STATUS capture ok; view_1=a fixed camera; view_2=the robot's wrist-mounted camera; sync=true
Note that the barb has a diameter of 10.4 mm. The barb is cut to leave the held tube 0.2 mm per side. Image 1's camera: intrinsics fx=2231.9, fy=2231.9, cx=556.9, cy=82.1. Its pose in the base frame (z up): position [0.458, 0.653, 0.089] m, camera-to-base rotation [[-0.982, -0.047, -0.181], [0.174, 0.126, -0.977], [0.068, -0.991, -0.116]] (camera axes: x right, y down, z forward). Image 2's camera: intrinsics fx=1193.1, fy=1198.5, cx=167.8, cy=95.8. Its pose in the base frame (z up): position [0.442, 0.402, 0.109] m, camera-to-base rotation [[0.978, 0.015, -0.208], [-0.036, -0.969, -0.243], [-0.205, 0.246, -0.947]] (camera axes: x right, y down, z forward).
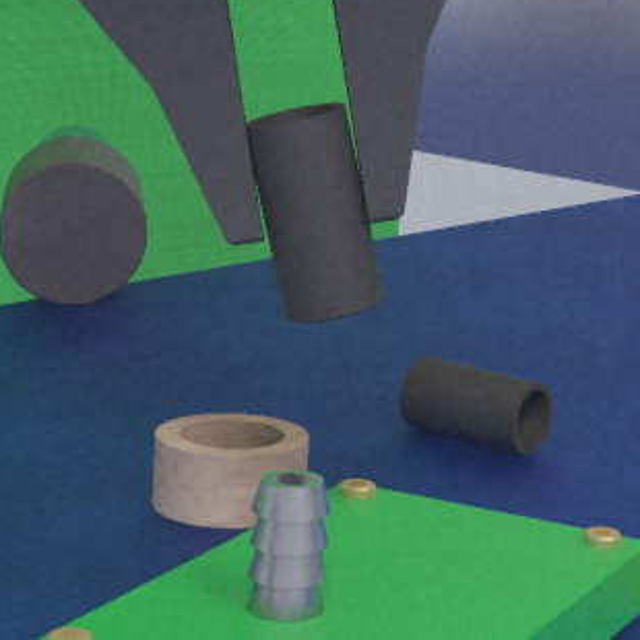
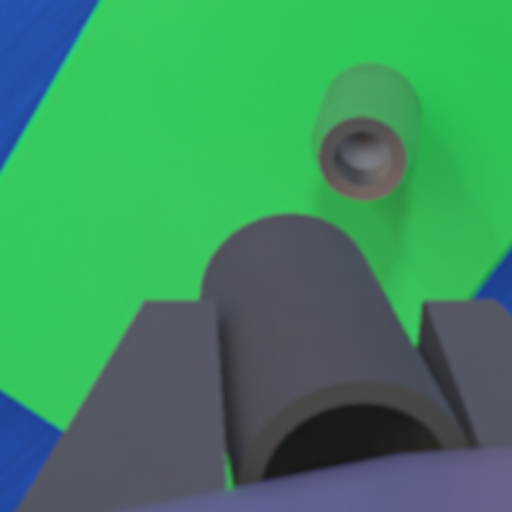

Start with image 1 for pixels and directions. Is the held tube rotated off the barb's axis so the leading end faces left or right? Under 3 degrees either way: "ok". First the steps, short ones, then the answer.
Leading end at (335, 308)
20 mm back along its center line: (304, 161)
If it were straight, that would be at (344, 158)
The difference has a component of 39.6 px left
At about 7.7 px/mm, that's 39.6 / 7.7 = 5.1 mm
Its tail end leans asin(5.1 / 20) = 15° that way, so its leading end points right
=> right
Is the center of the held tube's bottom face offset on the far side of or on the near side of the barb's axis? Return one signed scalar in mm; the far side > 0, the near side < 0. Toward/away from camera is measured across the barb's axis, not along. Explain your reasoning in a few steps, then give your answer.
Image 1: leading end at (335, 308), barb at (292, 479)
Image 2: leading end at (285, 293), barb at (362, 158)
Let g be the gap along the axis, d the offset away from image 1's camera, and s the offset to the right in image 1
s ≈ 4.3 mm
In image 1 it looks 22.4 mm out along the axis: 0.96 g + 0.29 d = 22.4
In image 2 it looks 11.1 mm out along the axis: 0.3 g + 0.95 d + 0.07 s = 11.1
Solving: g = 22.0 mm, d = 4.4 mm
=> 4.4
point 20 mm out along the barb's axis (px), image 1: (301, 329)
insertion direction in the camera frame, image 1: [-0.07, 0.99, 0.12]
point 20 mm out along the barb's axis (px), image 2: (348, 236)
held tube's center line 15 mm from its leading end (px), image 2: (320, 390)
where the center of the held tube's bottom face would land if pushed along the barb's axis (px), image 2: (312, 199)
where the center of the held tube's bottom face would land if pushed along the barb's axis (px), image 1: (326, 470)
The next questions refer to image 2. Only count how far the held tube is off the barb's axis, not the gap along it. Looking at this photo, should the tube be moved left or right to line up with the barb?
It should be moved right.
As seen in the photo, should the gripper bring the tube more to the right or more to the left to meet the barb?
It should bring it more to the right.
